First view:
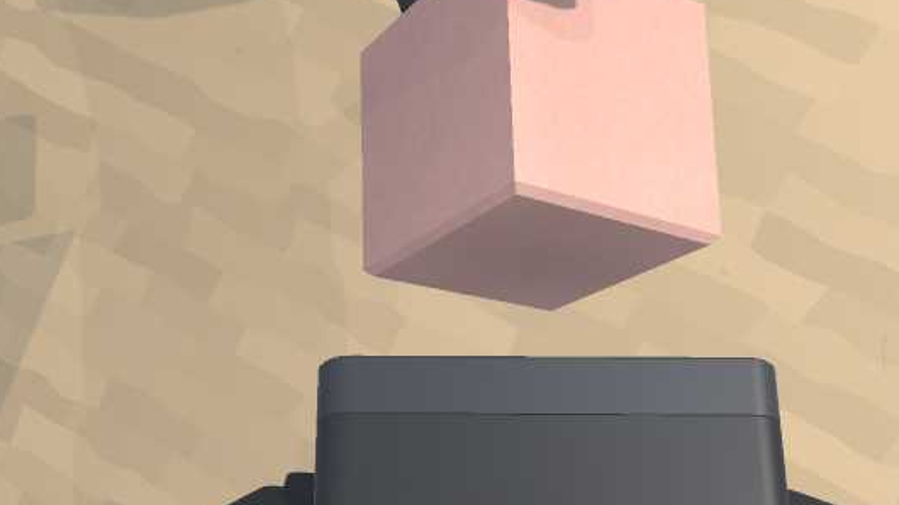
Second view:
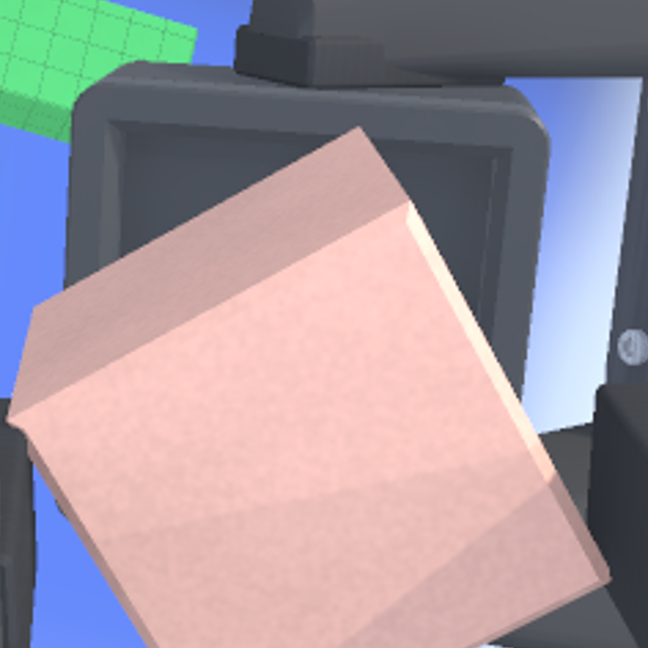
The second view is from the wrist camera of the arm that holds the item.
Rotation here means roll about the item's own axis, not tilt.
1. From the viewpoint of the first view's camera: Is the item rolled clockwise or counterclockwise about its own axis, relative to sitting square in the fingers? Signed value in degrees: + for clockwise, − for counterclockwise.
28.4
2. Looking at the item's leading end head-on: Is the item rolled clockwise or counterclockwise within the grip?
clockwise
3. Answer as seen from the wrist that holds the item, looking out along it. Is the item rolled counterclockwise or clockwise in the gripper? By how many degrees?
28.4° counterclockwise
